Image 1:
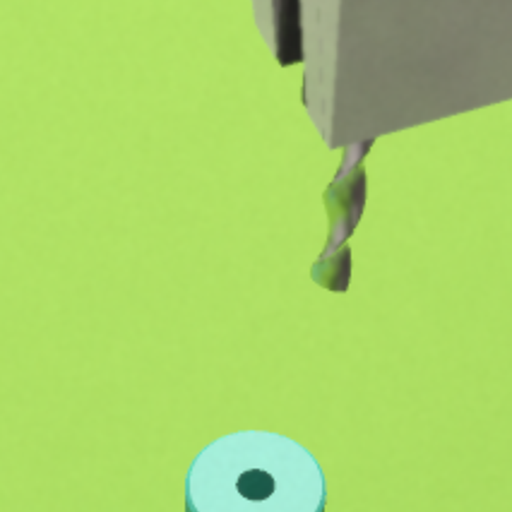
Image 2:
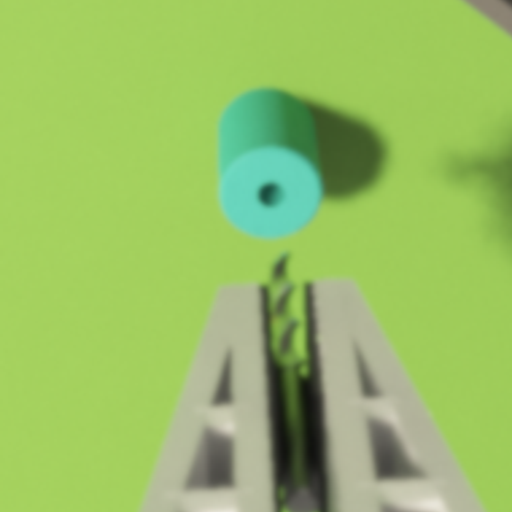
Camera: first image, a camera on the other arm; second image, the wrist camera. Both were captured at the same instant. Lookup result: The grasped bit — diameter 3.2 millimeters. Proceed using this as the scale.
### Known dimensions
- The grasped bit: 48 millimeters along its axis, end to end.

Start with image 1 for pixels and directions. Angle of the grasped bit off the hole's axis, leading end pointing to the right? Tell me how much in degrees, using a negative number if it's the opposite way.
-3

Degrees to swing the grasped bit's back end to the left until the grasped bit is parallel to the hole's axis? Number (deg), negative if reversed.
3

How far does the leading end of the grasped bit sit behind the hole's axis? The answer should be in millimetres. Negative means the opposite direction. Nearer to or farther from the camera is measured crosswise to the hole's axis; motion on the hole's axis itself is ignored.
2

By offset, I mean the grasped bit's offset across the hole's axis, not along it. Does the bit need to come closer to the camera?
Yes.

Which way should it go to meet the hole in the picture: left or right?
Left
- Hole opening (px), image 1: [255, 484]
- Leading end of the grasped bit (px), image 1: [328, 282]
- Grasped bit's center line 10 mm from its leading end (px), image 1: [345, 188]
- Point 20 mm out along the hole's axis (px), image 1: [265, 338]
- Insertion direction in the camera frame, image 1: [-0.03, 0.52, 0.85]
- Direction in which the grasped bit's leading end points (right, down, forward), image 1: [-0.08, 0.54, 0.84]
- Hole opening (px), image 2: [271, 194]
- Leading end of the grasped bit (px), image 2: [280, 261]
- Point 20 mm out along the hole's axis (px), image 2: [277, 277]
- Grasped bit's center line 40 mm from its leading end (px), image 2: [297, 455]
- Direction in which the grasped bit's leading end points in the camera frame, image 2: [0.01, -0.48, 0.88]
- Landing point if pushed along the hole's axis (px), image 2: [271, 158]
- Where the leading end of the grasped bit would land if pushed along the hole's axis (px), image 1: [308, 471]

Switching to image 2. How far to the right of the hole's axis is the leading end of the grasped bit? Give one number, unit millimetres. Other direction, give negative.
0
